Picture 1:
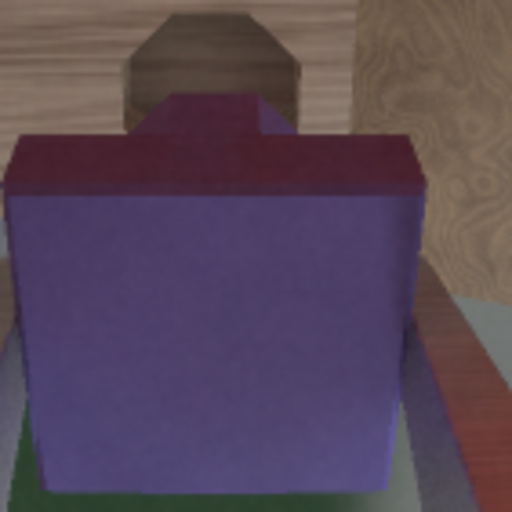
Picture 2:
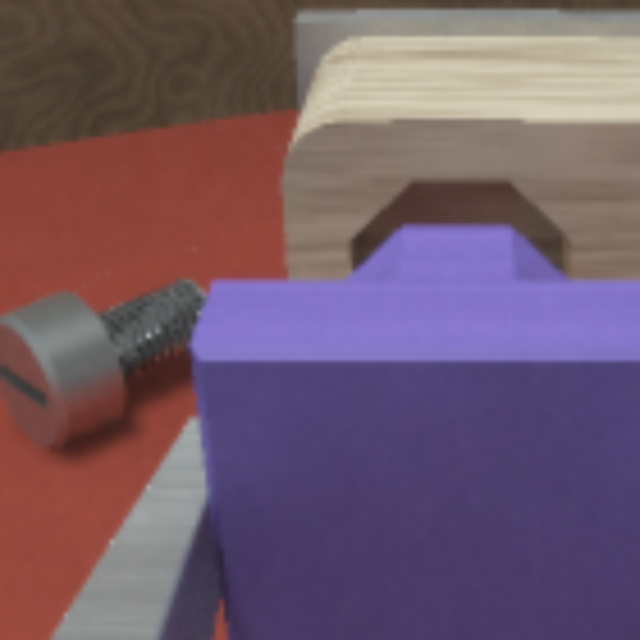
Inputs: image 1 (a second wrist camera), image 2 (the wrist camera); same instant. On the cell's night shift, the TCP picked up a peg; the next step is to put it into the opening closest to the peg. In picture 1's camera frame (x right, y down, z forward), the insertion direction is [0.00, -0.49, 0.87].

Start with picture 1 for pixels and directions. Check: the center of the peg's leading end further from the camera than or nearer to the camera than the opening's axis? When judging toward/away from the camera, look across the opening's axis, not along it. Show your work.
Picture 1: leading end at (214, 180), opening at (211, 97)
Picture 2: leading end at (457, 334), opening at (460, 281)
Let g be the gap along the axis, d the offset away from picture 1's camera, and s the offset to the right in picture 1
s ≈ 0.5 mm
In picture 1 it looks 12.8 mm out along the axis: 0.39 g + 0.92 d = 12.8
In picture 2 it looks 6.6 mm out along the axis: 0.44 g - 0.9 d - 0.01 s = 6.6
Solving: g = 23.3 mm, d = 4.0 mm
Final answer: Further
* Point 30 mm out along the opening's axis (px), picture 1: (210, 177)
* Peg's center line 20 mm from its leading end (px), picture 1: (214, 247)
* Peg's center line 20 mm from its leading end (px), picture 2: (457, 420)
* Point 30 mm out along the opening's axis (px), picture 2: (461, 389)
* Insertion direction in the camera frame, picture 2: [0.00, -0.49, 0.87]
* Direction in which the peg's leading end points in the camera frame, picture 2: [0.00, -0.49, 0.87]
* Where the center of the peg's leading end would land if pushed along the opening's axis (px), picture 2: (457, 255)
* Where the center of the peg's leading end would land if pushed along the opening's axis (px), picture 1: (214, 118)

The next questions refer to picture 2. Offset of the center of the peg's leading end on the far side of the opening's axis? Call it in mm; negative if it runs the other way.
-4.0

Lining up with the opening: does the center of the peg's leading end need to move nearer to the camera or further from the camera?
Further
